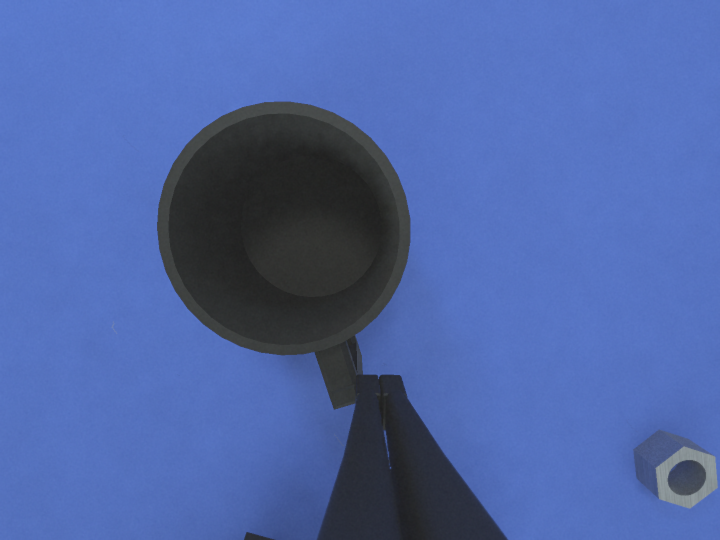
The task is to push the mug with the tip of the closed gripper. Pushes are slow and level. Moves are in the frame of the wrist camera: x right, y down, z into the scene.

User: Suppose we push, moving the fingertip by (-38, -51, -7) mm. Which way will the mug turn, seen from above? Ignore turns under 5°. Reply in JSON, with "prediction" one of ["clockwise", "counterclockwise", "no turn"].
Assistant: {"prediction": "clockwise"}
